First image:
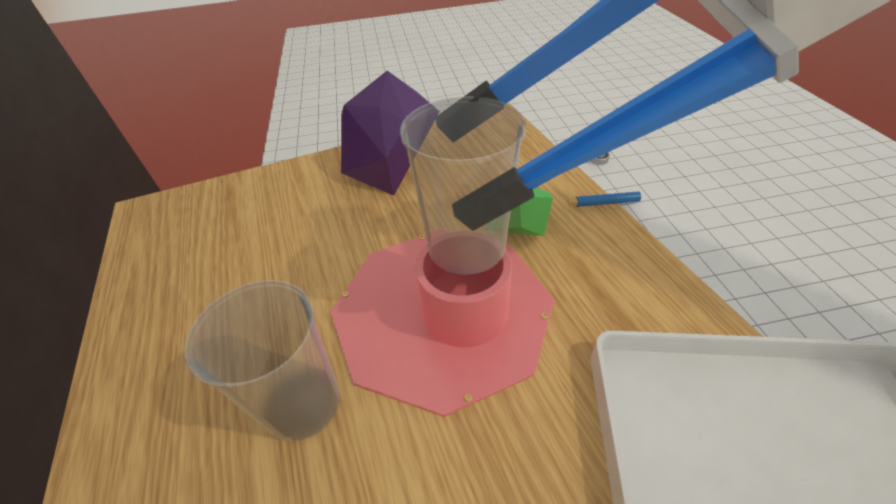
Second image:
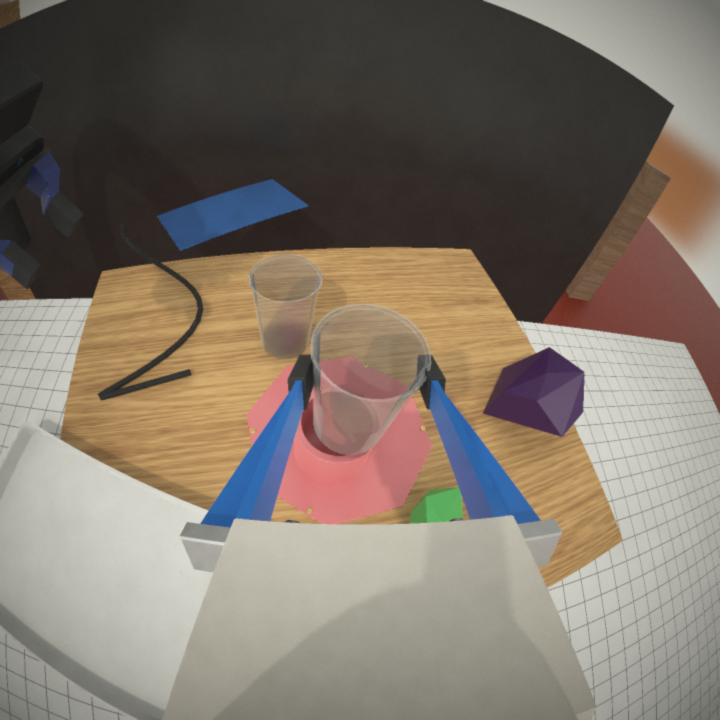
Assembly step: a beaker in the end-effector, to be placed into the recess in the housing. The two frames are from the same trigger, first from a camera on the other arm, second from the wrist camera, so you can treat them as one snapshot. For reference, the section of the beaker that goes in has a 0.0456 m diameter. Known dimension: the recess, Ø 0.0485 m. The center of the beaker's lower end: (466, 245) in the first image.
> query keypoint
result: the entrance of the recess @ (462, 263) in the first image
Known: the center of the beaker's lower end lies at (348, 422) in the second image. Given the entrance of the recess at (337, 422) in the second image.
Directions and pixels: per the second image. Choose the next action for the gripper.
Move the beaker 7 mm left and 2 mm farther from the camera. Then slide it straight in.
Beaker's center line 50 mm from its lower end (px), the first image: (464, 176)
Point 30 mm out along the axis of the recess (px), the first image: (461, 226)
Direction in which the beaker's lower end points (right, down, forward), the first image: [0.06, 0.69, 0.72]
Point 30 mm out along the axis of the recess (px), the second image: (342, 400)
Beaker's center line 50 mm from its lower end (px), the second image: (362, 380)
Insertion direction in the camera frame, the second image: [-0.16, 0.59, 0.79]
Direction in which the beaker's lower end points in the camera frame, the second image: [-0.17, 0.59, 0.79]
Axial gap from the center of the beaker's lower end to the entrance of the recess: 8 mm
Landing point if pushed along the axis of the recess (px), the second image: (347, 427)
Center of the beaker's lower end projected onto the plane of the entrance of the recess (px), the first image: (466, 255)
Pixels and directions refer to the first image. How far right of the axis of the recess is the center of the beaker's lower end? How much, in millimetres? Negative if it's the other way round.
3
